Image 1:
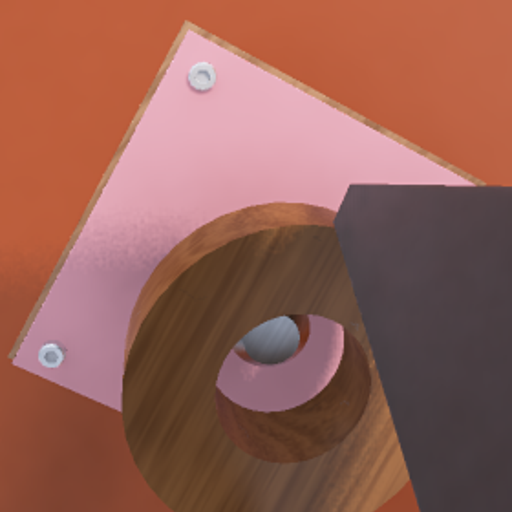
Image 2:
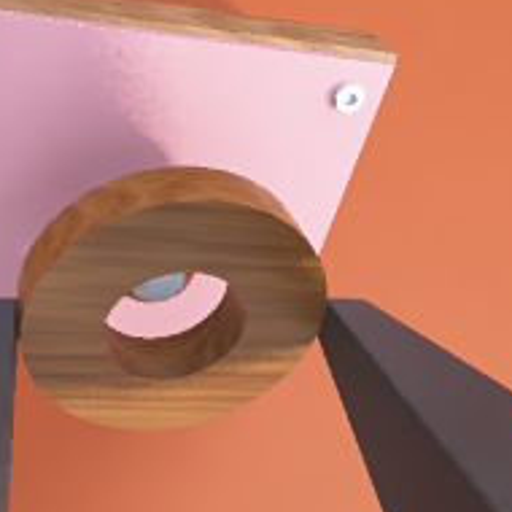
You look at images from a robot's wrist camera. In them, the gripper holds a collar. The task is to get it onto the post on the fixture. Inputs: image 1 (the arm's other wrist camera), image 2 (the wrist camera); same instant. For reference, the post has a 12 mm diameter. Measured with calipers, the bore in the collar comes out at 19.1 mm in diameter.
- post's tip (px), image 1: (271, 338)
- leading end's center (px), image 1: (276, 346)
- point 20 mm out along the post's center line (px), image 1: (308, 475)
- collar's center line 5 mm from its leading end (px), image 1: (287, 372)
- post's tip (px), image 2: (156, 279)
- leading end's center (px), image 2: (161, 288)
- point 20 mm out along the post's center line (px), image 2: (182, 382)
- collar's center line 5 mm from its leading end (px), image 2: (169, 313)
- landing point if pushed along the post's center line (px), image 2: (158, 280)
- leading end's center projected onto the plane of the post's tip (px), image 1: (273, 337)

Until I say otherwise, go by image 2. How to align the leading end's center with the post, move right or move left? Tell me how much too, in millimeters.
left, 0.3 mm

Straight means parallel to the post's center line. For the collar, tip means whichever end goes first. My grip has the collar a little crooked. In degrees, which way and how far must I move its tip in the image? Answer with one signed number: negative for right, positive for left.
-3.1°

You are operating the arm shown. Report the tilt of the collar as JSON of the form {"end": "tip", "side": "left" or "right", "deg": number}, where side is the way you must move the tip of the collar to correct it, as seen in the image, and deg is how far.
{"end": "tip", "side": "right", "deg": 3.1}

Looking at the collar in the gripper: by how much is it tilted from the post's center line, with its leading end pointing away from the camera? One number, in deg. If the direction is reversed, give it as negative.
-4.2

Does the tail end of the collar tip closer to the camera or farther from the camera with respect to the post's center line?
farther

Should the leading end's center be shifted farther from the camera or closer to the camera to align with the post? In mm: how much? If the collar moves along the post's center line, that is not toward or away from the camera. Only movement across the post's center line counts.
closer, 0.3 mm

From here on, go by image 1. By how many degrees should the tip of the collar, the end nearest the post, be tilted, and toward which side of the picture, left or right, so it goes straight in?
5.0° to the right

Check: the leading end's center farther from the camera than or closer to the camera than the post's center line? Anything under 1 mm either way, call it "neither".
neither

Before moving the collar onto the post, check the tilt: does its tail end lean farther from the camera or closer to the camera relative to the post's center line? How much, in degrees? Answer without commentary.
closer, 1.5°
